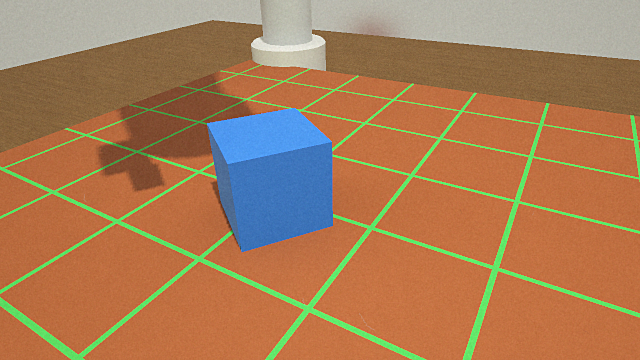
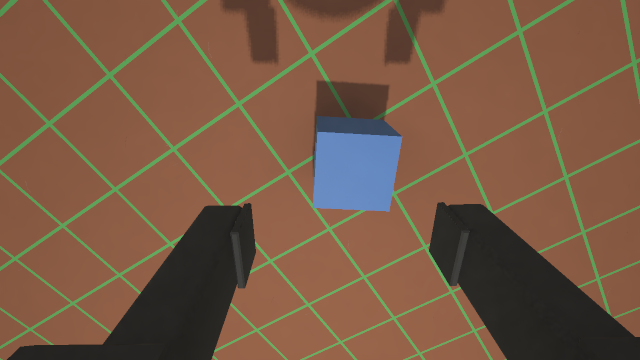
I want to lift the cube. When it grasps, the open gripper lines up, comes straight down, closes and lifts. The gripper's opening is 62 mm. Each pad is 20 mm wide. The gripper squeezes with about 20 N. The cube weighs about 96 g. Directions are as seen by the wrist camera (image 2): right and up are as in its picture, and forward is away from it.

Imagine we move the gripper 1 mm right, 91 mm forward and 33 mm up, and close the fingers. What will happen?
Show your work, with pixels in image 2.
Open fingertips: (287, 155) and (381, 155)
Their height above the table: 23 mm
Way in: a finger hits the cube at (389, 183).
Answer: A finger hits the cube on the way in.

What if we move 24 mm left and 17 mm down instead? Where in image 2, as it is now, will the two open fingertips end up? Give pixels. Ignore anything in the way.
(184, 277) and (363, 275)

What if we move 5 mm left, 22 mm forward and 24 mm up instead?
(253, 162) and (400, 162)

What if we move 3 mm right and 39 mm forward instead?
(277, 214) and (406, 214)

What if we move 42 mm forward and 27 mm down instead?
(273, 270) and (399, 269)

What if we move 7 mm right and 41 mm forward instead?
(287, 214) and (413, 213)

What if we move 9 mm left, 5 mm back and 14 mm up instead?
(224, 187) and (412, 187)

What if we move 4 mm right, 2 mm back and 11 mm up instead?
(264, 197) and (445, 196)

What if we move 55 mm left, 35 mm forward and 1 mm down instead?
(154, 217) and (287, 216)
